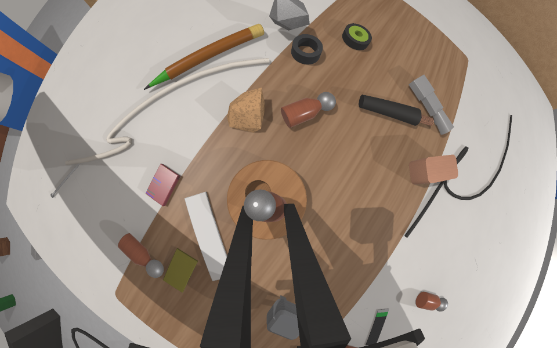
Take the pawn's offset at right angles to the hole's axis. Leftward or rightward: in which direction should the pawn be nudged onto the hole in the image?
Leftward

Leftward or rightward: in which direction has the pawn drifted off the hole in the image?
Rightward

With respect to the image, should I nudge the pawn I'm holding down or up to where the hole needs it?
up

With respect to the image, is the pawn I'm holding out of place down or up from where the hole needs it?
down

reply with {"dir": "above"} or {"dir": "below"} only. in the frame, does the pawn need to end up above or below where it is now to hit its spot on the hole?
{"dir": "above"}

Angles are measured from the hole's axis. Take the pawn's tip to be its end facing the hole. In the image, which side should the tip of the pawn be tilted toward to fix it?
Left

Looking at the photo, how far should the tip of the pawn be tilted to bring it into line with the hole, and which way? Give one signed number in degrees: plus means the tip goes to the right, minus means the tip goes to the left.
-13°

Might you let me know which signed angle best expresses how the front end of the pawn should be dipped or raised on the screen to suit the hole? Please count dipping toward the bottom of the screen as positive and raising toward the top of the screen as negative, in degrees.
-6°

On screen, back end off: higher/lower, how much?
Higher, 6°
